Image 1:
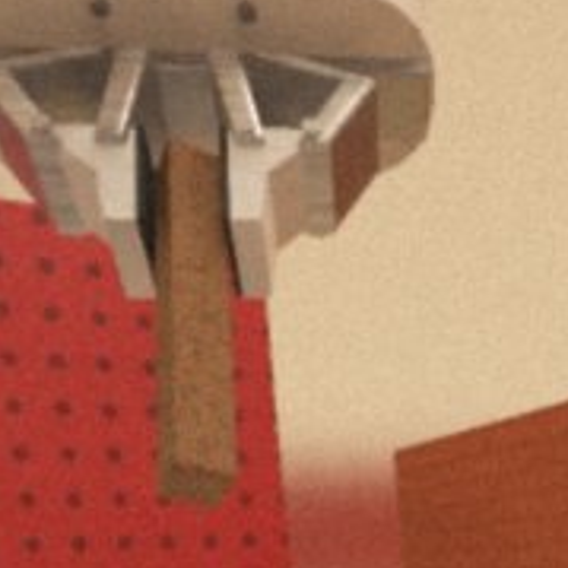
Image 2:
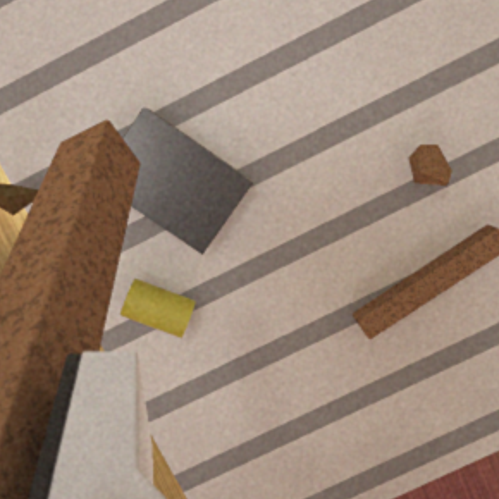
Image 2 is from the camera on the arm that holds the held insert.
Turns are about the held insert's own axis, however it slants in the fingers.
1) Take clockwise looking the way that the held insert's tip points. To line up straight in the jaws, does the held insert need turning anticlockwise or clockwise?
clockwise
